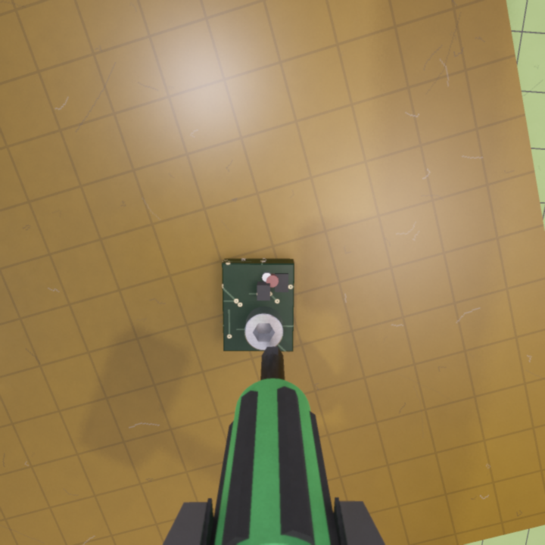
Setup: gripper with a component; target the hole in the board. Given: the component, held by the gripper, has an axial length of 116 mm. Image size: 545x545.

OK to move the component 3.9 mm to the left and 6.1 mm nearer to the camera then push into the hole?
Yes. It's already straight, so go ahead.
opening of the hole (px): (263, 332)
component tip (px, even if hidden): (272, 354)
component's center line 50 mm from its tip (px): (272, 416)
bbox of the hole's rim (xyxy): [253, 323, 274, 341]
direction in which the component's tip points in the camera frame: [0.00, -0.21, 0.98]
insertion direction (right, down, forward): [0.00, -0.21, 0.98]
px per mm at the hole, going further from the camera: 2.2
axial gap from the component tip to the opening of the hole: 10.1 mm
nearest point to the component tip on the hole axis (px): (263, 340)
